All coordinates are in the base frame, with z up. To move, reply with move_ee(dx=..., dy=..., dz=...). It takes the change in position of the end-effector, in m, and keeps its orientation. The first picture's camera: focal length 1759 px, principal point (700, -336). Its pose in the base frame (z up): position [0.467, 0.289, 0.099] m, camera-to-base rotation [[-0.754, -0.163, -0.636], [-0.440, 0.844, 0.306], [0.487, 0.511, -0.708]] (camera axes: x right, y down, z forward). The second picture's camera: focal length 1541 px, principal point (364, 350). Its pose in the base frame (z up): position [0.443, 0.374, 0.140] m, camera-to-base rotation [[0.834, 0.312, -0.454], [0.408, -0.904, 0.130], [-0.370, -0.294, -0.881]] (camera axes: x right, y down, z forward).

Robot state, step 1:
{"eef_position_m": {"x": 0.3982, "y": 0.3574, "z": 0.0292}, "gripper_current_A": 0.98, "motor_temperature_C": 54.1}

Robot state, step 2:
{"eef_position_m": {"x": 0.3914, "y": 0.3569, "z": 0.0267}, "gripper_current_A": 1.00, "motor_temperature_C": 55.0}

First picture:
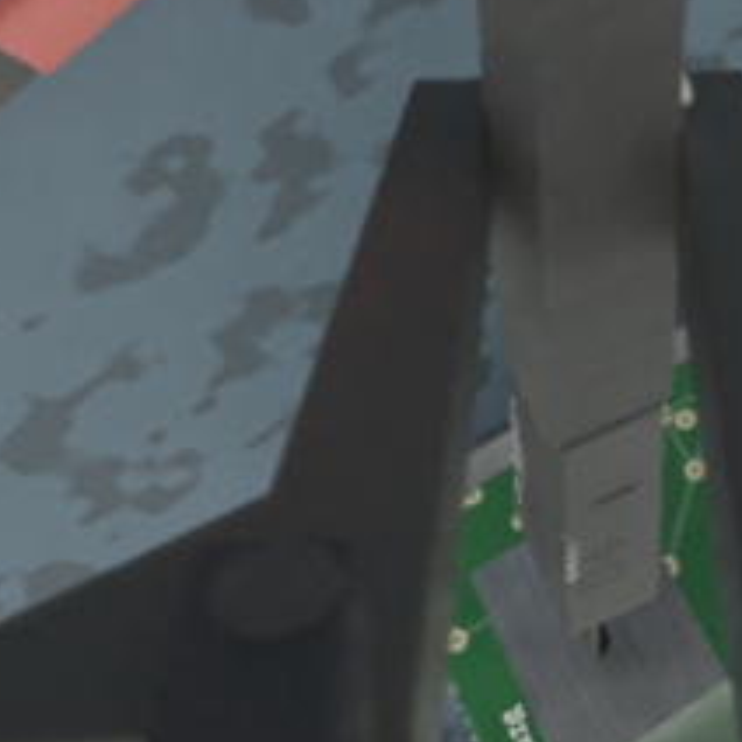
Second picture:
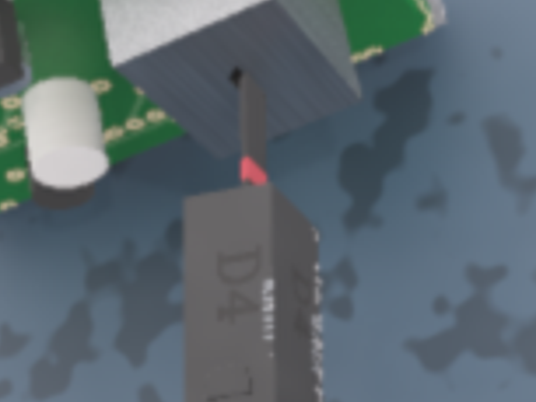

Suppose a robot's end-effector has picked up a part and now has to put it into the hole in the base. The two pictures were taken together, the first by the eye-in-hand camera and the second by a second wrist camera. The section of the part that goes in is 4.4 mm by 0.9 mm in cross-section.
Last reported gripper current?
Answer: 1.00 A

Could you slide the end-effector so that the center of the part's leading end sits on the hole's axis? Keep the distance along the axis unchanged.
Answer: move_ee(dx=-0.0007, dy=-0.0006, dz=-0.0007)
